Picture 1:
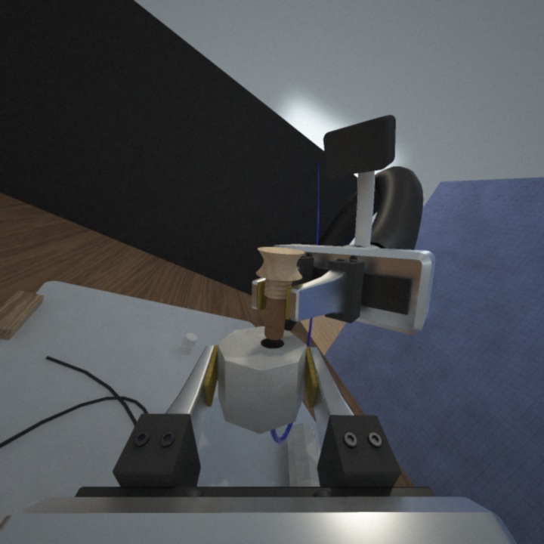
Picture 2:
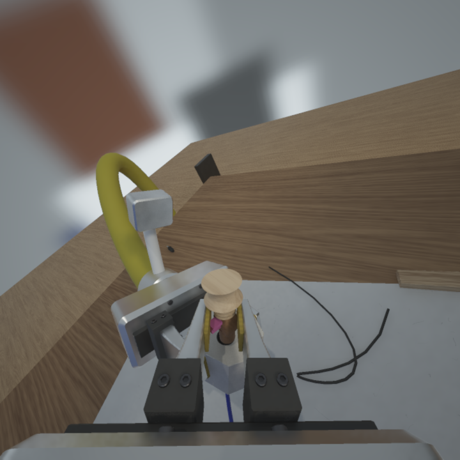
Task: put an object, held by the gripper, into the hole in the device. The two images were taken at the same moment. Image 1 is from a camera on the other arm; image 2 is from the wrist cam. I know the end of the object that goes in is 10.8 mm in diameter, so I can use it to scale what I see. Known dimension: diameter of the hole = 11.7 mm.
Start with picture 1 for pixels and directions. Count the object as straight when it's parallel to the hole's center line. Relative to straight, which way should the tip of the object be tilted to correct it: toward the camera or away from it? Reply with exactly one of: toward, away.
toward
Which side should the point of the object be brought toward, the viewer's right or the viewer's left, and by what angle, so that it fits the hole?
The viewer's right, 3°
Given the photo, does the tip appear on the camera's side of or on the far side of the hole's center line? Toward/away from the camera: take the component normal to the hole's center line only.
Far side
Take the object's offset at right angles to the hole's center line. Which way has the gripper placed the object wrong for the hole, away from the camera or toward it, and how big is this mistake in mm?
Away from the camera, 3 mm.
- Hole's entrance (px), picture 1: (272, 342)
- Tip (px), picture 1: (273, 335)
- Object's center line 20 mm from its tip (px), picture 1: (276, 301)
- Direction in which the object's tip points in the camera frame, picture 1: [-0.07, 0.97, 0.23]
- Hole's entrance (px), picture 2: (225, 336)
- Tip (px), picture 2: (227, 336)
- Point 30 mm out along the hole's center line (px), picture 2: (226, 304)
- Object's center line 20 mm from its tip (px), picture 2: (225, 315)
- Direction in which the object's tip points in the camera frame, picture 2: [0.07, 0.92, 0.39]
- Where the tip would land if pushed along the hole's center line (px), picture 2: (227, 339)
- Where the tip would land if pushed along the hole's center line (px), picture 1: (273, 340)
